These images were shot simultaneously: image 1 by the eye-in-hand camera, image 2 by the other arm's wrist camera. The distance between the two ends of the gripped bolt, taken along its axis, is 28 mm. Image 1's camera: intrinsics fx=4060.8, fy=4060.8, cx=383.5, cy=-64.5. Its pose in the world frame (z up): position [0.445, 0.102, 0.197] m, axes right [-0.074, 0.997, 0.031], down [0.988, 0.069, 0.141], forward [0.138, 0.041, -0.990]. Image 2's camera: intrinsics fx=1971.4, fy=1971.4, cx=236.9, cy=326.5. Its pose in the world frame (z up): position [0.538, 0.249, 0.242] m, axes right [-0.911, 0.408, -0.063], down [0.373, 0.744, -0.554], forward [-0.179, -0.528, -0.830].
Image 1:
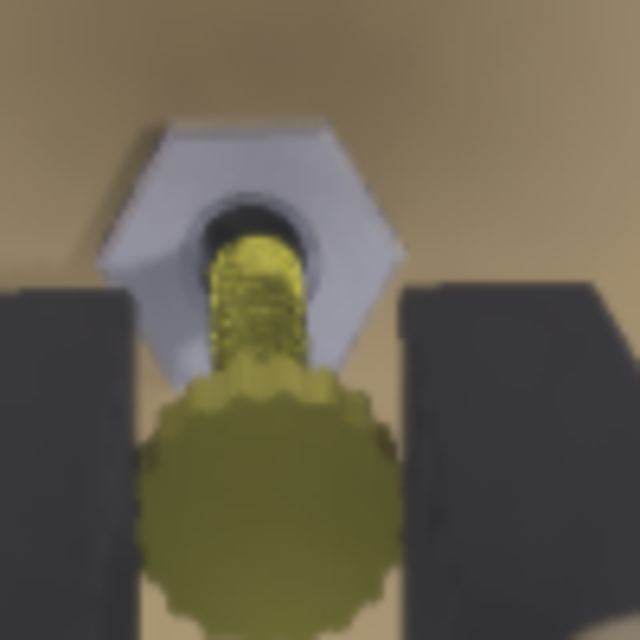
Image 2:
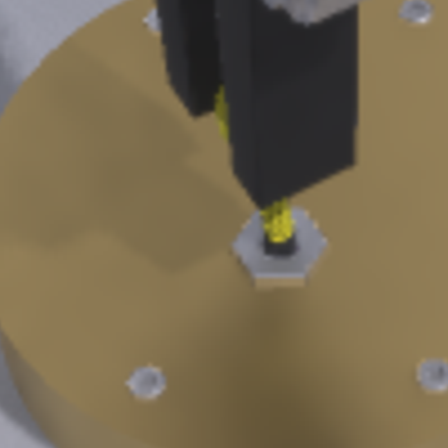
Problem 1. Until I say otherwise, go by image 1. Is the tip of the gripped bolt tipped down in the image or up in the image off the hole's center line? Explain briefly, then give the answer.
Tip at (255, 280)
20 mm back along its center line: (265, 445)
If it were straight, that would be at (255, 403)
The difference has a component of 42.7 px down in the image
At about 26.71 px/mm, that's 42.7 / 26.71 = 1.6 mm
Its rear end leans asin(1.6 / 20) = 5° that way, so its tip points up in the image
=> Up
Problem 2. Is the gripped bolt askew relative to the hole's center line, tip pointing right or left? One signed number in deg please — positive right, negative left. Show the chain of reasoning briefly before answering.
Tip at (255, 280)
20 mm back along its center line: (265, 445)
If it were straight, that would be at (255, 403)
The difference has a component of 10.3 px right
At about 27.47 px/mm, that's 10.3 / 27.47 = 0.4 mm
Its rear end leans asin(0.4 / 20) = 1° that way, so its tip points left
=> -1
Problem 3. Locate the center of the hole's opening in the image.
(250, 263)
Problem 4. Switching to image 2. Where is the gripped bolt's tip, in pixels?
(278, 230)
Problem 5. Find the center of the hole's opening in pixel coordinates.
(279, 240)
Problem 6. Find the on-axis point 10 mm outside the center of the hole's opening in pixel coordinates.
(276, 195)
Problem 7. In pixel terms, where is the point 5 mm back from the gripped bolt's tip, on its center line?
(274, 208)
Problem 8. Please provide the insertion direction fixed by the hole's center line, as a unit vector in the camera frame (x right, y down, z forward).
[0.06, 0.55, 0.83]
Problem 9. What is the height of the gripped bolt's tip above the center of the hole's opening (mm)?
2.8 mm
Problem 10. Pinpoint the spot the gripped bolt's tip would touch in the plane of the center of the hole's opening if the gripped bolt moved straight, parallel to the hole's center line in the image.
(279, 242)
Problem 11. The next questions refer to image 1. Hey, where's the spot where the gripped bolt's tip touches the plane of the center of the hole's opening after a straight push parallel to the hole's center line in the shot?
(255, 265)
